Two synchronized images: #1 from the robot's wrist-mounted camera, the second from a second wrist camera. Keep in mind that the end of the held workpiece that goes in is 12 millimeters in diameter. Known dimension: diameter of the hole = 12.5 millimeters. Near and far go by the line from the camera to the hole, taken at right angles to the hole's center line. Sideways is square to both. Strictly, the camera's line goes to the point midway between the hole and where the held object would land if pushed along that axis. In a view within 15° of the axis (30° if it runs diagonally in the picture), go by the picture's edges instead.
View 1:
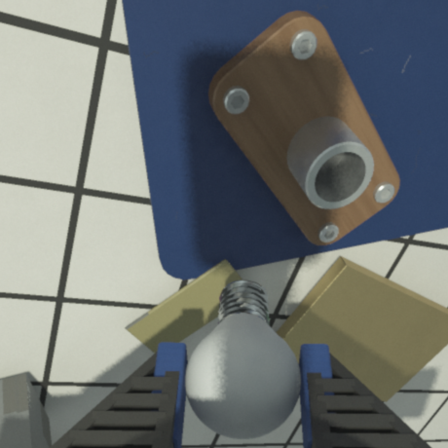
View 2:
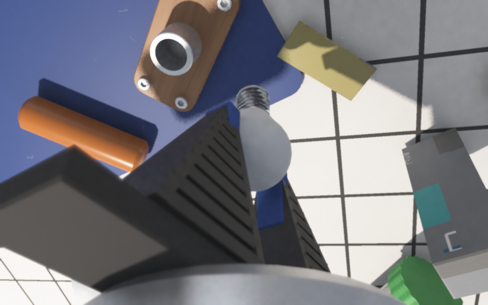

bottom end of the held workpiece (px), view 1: [243, 297]
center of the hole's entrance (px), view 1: [340, 177]
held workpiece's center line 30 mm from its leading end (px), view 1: [242, 393]
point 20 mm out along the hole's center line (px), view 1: [377, 226]
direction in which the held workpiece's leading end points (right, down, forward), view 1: [0.02, -0.75, 0.66]
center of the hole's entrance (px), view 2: [170, 55]
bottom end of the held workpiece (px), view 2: [252, 97]
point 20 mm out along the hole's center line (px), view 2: [151, 76]
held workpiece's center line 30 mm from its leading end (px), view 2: [252, 161]
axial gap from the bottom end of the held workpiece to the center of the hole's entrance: 8.8 mm
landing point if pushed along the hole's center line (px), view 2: [256, 87]
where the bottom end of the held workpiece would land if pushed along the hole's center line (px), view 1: [233, 275]

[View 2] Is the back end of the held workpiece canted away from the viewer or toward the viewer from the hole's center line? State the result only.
away

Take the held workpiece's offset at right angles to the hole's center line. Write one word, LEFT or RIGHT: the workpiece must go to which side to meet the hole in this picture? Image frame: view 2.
LEFT

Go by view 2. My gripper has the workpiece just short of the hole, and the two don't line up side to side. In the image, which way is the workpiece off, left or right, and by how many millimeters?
Right, 33.1 mm
